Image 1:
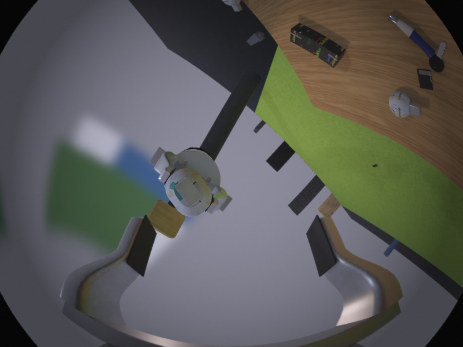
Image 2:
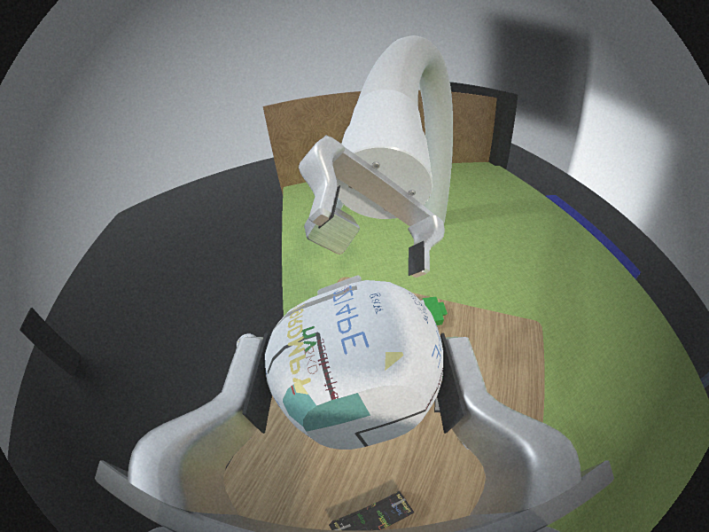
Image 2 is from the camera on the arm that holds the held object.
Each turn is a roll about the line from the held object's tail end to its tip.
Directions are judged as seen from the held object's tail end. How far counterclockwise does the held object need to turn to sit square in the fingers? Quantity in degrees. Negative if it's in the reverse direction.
-19.3
